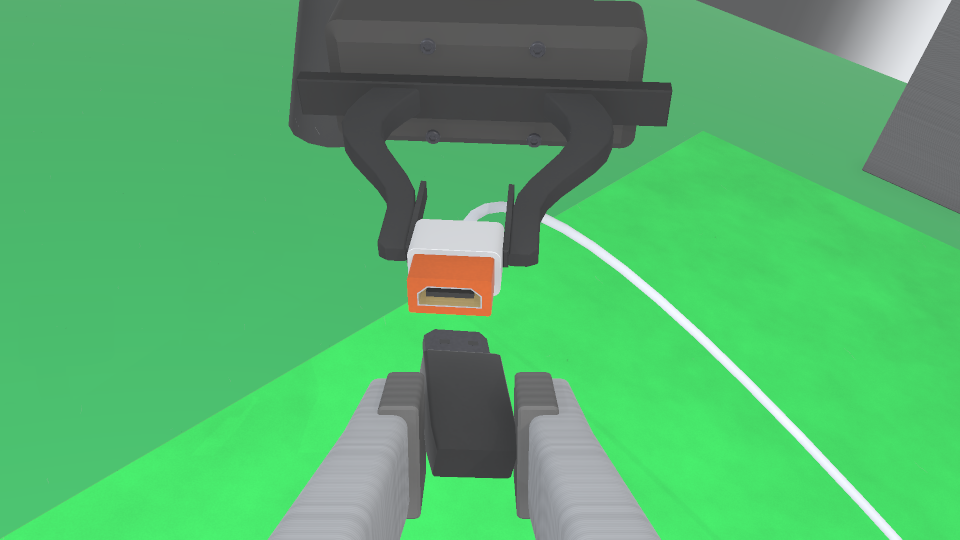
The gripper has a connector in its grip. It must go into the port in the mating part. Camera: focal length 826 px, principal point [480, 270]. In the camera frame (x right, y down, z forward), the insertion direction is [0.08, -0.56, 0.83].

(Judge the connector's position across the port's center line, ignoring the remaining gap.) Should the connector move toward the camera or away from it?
toward
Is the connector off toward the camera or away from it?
away
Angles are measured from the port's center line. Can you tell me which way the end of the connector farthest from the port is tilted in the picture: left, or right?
Right
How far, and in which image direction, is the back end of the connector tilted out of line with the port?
11.8° to the right
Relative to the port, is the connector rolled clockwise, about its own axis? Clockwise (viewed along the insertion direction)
Yes
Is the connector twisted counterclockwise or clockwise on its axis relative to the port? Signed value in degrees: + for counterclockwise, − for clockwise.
-10.4
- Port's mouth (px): [449, 297]
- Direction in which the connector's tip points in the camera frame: [-0.12, -0.57, 0.81]
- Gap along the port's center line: 13.4 mm
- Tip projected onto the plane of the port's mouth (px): [461, 301]
